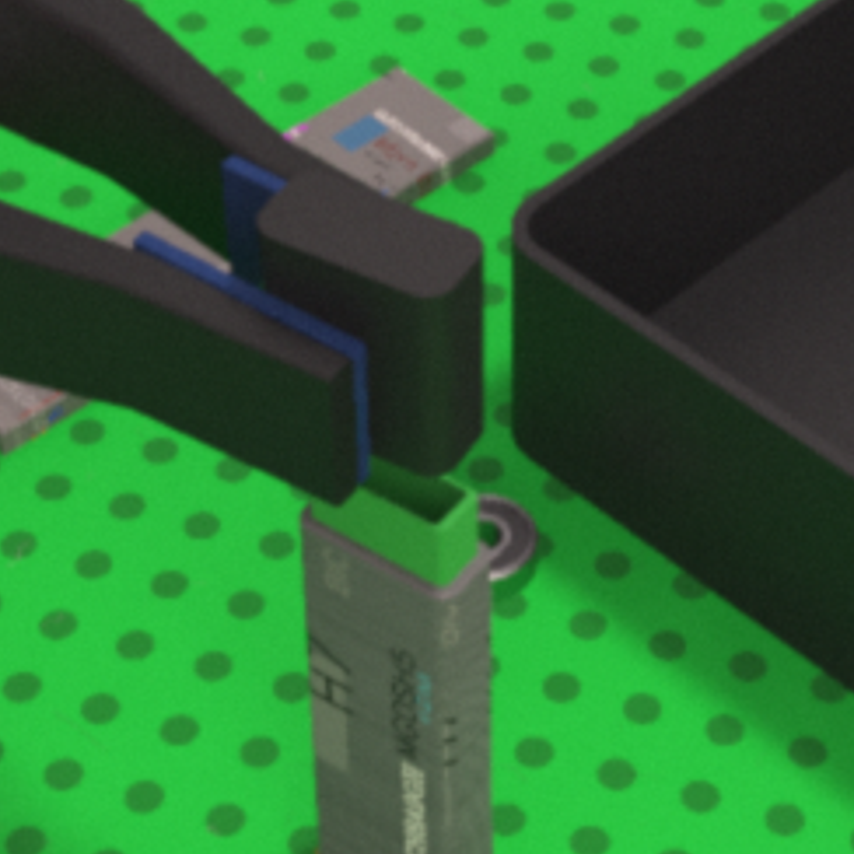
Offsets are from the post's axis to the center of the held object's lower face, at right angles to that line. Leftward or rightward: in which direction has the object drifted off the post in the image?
Leftward
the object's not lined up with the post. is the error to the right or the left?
to the left
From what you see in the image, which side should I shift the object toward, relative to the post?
The right
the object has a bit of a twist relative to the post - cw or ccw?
ccw
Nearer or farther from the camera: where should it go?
nearer
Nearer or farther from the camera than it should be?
farther
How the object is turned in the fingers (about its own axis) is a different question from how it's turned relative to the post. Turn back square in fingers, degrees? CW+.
+6°
